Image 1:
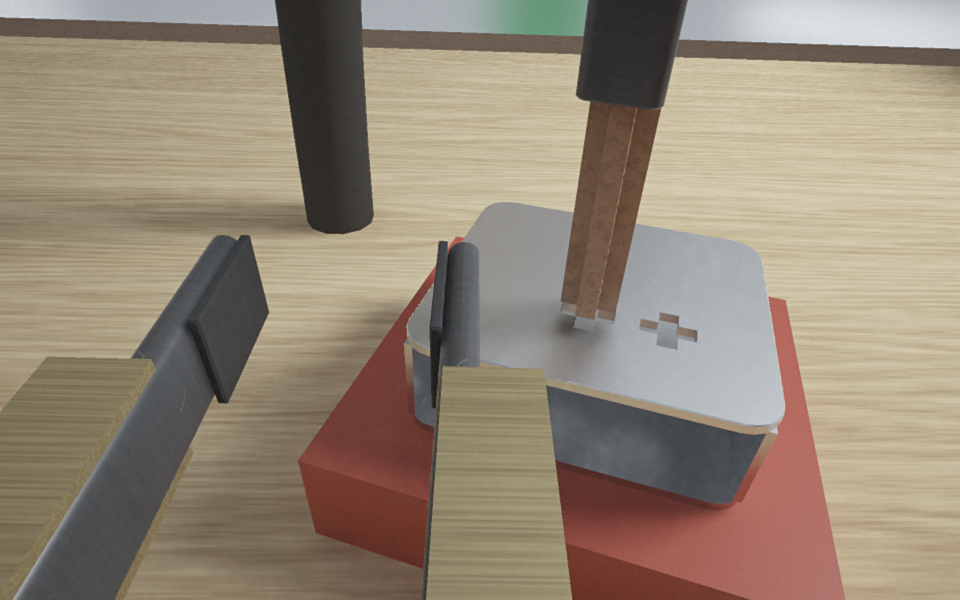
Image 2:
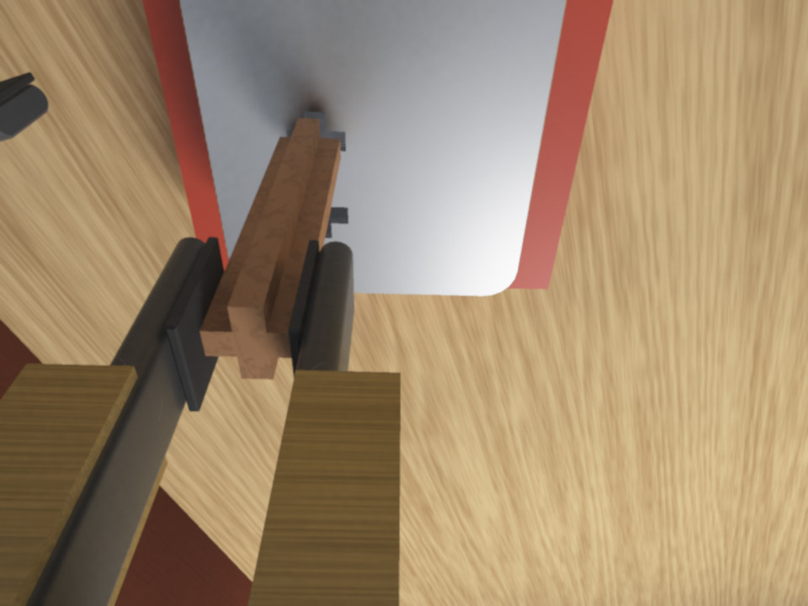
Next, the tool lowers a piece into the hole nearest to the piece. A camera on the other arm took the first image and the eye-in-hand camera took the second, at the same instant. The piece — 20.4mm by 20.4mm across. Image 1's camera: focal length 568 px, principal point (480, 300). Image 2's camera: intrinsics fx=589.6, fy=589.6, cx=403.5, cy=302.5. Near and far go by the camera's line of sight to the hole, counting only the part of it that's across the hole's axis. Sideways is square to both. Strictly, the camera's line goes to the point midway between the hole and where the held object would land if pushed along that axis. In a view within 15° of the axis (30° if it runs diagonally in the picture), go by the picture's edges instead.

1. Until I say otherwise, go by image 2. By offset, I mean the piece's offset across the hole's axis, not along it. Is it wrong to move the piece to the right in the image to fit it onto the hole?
No
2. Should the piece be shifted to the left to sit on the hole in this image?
No
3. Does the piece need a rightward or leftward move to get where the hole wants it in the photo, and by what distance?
Rightward, 1.2 mm
